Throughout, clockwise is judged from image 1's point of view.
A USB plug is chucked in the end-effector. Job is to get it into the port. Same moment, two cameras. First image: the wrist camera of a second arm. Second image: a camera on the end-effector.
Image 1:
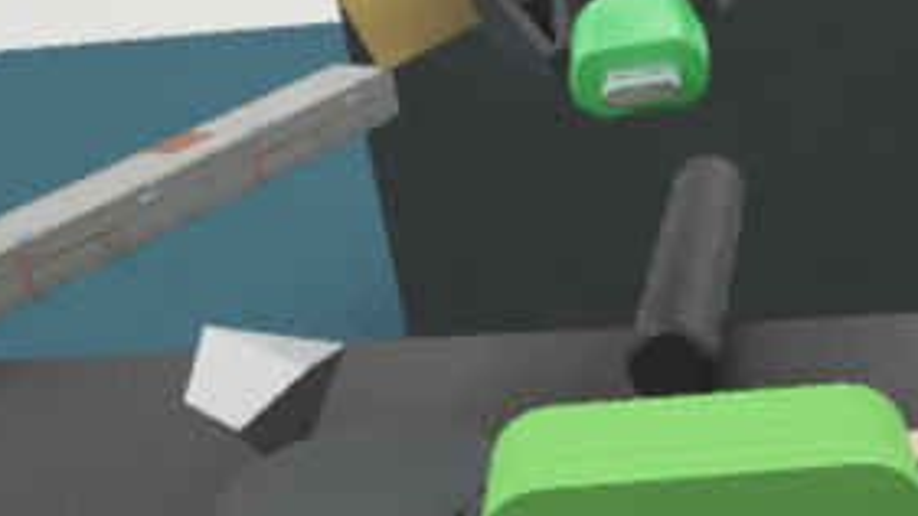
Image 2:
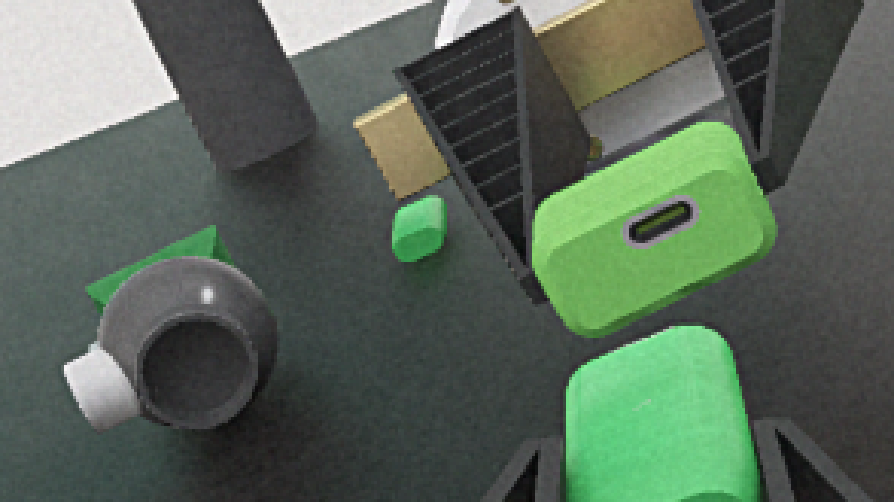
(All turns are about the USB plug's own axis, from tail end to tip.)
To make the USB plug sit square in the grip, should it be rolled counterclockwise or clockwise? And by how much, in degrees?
counterclockwise, 18°

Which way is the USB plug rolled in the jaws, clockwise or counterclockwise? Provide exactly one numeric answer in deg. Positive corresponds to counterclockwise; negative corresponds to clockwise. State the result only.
-18
